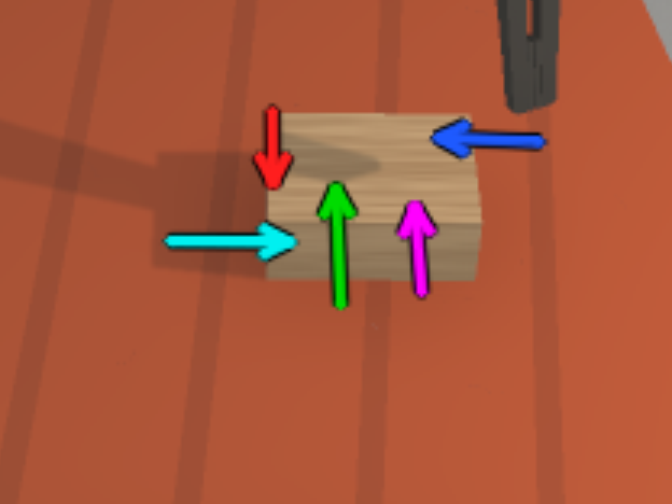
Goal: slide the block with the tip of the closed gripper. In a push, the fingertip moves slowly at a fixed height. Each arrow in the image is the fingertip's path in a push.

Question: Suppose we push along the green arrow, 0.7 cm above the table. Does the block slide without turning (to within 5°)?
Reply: No.

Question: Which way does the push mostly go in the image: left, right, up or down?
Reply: up
